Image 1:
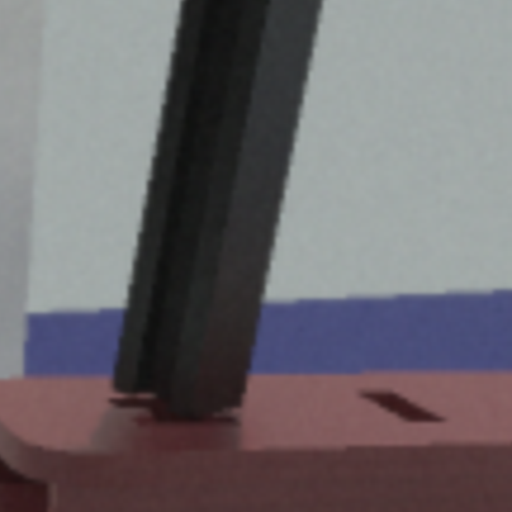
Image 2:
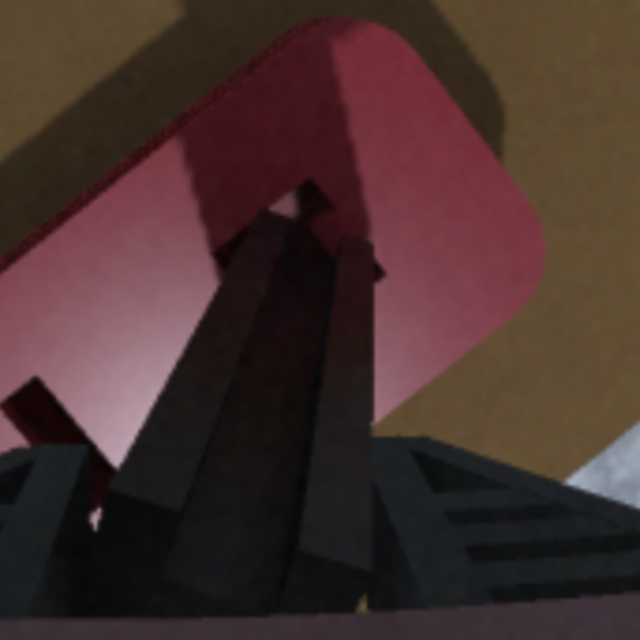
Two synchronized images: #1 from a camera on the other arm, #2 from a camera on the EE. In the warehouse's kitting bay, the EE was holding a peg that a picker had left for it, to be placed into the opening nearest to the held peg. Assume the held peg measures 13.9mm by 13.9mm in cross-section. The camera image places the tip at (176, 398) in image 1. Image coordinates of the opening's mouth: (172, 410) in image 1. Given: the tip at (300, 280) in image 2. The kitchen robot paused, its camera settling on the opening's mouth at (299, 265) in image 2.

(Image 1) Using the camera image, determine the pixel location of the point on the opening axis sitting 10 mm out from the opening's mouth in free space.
(177, 342)

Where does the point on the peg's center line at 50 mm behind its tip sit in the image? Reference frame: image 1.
(242, 54)

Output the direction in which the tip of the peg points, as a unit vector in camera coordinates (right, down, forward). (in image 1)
[-0.19, 0.96, 0.22]

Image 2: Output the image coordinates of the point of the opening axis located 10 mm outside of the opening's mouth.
(304, 281)

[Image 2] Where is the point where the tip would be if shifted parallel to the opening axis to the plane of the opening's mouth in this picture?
(299, 277)

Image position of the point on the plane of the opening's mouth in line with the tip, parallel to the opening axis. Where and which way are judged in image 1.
(176, 408)

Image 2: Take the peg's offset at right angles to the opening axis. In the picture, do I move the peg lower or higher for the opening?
Move it higher in the picture.

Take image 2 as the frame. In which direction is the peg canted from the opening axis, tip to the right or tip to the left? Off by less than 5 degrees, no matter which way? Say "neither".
Right

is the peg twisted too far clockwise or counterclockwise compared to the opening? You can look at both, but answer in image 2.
counterclockwise

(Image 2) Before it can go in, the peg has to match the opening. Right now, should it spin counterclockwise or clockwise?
clockwise

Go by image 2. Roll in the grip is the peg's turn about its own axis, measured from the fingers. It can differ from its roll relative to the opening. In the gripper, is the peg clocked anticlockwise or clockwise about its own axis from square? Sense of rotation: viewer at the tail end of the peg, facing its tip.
Clockwise

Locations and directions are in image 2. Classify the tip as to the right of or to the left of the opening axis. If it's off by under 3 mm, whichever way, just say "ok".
ok
